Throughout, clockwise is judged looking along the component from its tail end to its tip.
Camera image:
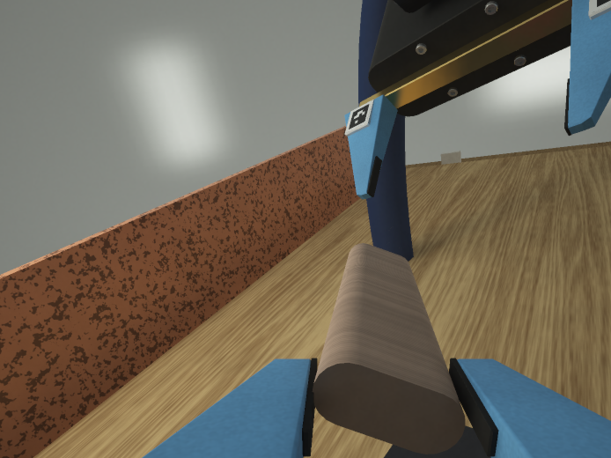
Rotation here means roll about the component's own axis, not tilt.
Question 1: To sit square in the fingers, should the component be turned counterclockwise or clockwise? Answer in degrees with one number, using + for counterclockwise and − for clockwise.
19
